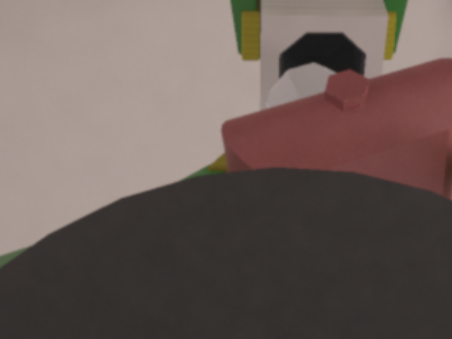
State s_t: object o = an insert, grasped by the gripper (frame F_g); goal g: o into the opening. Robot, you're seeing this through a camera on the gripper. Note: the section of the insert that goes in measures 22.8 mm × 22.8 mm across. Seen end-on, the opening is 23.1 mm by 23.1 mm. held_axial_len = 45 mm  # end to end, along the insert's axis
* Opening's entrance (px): (322, 69)
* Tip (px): (302, 90)
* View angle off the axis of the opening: 34.5°
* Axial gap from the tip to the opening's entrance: 10.5 mm
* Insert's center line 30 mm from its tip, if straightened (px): (308, 165)
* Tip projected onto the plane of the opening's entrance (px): (300, 69)
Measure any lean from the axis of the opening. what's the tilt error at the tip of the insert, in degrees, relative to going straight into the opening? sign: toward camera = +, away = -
+7.8°
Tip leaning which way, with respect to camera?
Toward the camera.
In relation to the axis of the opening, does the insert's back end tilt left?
No
